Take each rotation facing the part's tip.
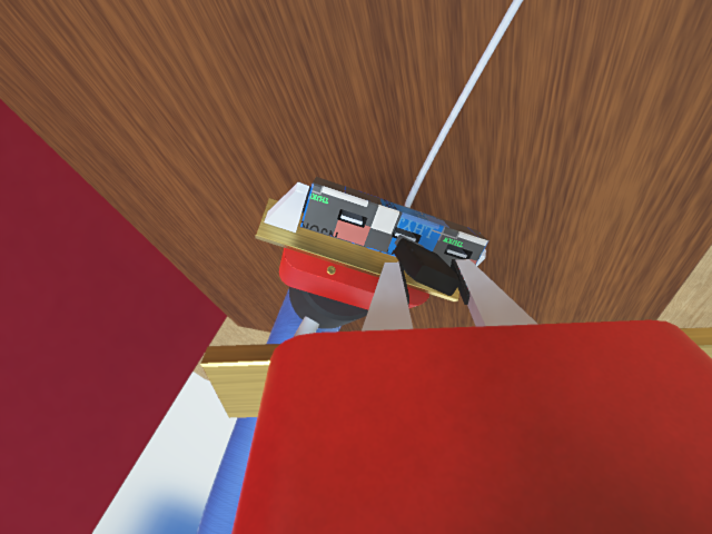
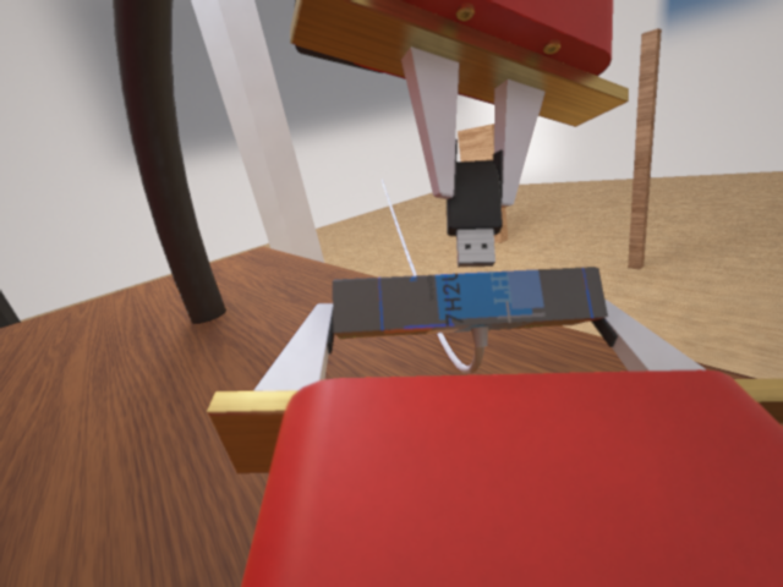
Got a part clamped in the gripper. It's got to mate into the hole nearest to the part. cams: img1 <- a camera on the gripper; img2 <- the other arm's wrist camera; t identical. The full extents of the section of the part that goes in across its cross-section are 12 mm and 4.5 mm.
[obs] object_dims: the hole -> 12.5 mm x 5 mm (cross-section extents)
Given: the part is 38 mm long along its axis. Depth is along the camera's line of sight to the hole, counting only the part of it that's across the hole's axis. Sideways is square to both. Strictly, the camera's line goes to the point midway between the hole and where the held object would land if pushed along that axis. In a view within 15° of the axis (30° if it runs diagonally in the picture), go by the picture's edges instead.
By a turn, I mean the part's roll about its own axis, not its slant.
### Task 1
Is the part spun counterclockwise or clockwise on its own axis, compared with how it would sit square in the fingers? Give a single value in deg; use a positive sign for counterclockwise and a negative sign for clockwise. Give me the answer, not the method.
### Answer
29

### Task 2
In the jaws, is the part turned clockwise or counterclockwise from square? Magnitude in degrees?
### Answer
29° counterclockwise

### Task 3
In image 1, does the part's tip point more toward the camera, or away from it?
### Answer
Away
